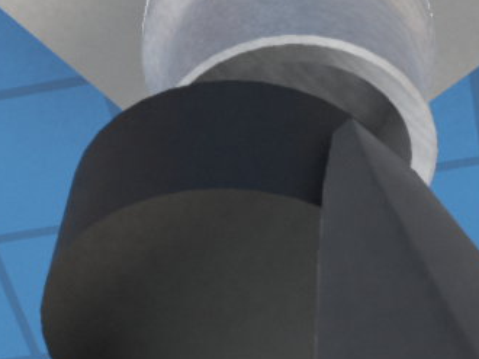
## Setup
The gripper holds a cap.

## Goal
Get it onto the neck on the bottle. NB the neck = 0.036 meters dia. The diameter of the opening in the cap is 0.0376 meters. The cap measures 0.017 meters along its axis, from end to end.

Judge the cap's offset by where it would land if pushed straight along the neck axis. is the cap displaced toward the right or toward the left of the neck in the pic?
toward the left
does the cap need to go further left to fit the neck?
no
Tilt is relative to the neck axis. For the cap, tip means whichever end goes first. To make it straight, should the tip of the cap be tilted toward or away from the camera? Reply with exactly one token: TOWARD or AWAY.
AWAY
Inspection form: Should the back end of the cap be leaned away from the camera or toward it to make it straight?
The back end should be leaned 3° toward the camera.
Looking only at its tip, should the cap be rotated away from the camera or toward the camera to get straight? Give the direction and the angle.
Away from the camera, 3°
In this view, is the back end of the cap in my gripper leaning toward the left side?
Yes
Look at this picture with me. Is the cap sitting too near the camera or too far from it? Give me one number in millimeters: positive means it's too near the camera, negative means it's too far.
-2 mm
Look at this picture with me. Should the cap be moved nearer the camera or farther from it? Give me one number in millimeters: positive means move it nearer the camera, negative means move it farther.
+2 mm
